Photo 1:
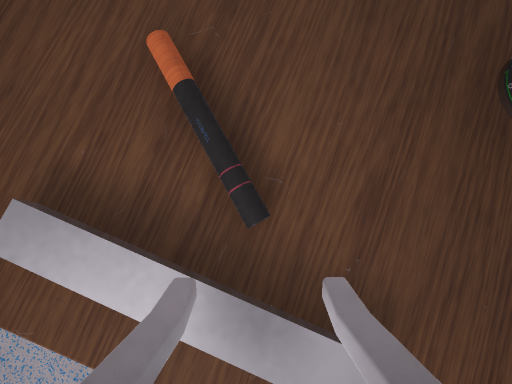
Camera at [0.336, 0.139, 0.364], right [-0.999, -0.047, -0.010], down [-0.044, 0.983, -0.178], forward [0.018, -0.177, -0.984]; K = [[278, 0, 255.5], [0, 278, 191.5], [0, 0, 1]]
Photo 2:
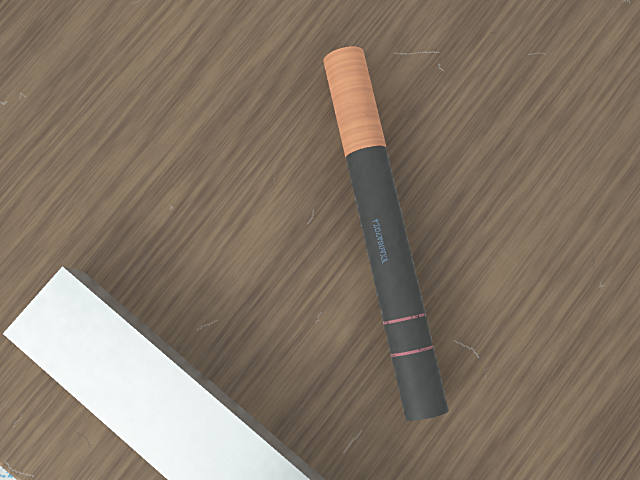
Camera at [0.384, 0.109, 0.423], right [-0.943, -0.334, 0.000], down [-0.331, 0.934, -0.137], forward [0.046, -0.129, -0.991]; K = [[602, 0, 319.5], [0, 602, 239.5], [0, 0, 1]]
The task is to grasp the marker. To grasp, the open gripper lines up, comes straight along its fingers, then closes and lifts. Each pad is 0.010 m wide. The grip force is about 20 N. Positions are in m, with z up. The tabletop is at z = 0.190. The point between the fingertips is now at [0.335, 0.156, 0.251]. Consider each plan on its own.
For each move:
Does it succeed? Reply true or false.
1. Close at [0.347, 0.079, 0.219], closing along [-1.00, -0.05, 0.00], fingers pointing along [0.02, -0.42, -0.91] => false
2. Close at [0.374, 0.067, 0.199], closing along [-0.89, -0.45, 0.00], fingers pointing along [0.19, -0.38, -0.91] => true
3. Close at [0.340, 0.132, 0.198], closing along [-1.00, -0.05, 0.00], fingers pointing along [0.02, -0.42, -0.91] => false
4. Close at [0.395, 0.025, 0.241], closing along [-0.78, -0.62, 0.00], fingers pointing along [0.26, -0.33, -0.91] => false
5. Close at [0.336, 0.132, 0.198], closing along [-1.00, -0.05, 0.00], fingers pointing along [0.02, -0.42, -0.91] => false
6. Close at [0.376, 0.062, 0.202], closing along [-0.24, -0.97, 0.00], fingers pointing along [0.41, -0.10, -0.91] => false
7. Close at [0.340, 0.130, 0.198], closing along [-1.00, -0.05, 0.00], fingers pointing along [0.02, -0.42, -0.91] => false
